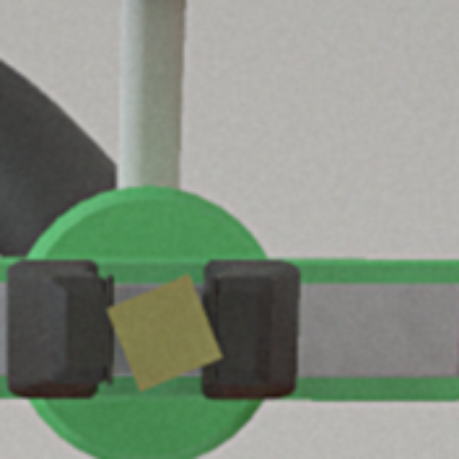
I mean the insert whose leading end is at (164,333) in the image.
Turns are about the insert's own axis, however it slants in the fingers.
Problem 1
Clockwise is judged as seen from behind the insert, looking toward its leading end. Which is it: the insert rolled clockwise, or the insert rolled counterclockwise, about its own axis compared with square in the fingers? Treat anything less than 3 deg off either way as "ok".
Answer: Clockwise
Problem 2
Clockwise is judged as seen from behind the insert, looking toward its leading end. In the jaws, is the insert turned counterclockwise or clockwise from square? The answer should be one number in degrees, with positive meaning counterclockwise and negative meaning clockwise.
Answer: -23
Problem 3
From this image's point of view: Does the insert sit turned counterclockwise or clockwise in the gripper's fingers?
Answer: Counterclockwise
